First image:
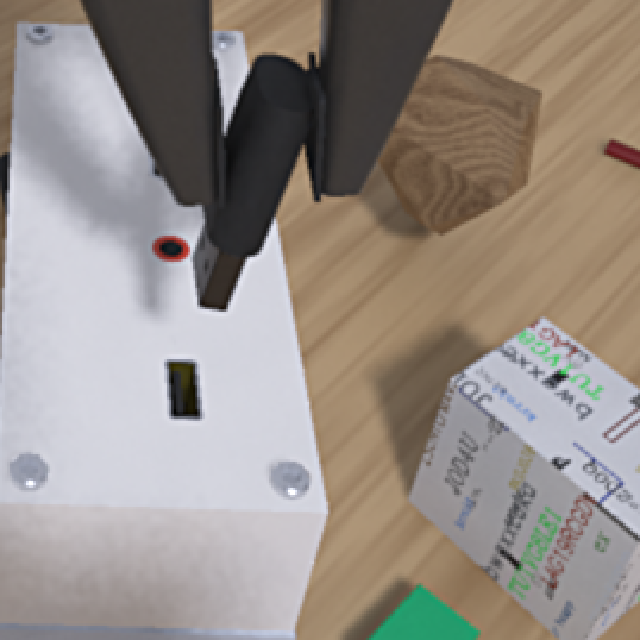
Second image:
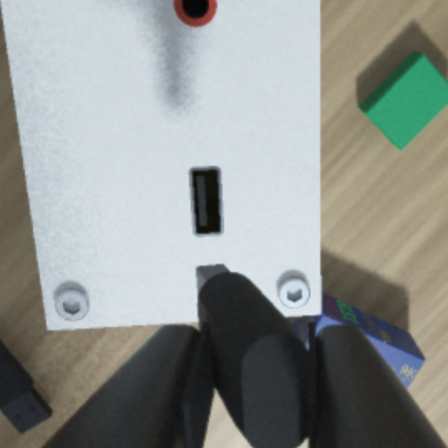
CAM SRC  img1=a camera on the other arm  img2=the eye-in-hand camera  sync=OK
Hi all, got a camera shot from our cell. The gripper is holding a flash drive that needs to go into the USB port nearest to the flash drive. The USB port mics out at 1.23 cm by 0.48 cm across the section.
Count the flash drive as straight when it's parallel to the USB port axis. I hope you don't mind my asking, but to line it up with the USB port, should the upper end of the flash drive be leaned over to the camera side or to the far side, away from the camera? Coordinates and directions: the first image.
Camera side

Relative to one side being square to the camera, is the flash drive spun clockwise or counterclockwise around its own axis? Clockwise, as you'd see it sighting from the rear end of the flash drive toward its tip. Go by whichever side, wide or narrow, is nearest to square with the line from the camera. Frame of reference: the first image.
counterclockwise

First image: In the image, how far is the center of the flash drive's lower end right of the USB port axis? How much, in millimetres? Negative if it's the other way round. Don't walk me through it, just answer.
1.3

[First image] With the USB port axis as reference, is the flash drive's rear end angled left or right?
right

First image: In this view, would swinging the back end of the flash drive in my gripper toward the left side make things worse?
No

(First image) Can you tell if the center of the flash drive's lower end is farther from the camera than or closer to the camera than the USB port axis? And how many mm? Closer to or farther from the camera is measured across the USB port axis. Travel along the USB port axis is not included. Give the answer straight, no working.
closer, 6.9 mm

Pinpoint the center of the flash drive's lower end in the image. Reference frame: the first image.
[208, 284]

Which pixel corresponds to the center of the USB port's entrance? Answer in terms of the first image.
[183, 389]

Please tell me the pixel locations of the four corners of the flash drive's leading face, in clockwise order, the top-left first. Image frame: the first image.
[190, 257], [218, 261], [226, 313], [197, 308]

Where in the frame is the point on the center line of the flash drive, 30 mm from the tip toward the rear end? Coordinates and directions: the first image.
[266, 129]

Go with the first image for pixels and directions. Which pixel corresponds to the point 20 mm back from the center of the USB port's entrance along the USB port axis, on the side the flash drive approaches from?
[196, 310]

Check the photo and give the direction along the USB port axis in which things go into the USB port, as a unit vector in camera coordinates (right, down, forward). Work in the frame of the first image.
[-0.05, 0.78, 0.63]

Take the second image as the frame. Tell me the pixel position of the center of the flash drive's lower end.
[212, 302]

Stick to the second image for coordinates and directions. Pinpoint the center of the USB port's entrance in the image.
[206, 202]

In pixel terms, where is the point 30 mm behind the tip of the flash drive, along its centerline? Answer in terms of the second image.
[259, 370]

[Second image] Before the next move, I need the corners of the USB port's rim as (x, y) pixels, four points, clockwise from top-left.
[191, 170], [217, 169], [221, 232], [195, 234]

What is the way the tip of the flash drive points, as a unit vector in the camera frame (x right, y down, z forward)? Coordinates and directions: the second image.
[-0.31, -0.29, 0.91]

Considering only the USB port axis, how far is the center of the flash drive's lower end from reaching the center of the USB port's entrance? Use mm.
33.4 mm

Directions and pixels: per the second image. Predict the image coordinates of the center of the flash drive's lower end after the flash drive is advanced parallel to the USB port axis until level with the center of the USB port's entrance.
[208, 238]

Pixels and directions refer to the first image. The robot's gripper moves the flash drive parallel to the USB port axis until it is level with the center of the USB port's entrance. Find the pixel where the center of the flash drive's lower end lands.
[185, 421]

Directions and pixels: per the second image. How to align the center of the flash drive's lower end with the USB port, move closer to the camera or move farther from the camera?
closer
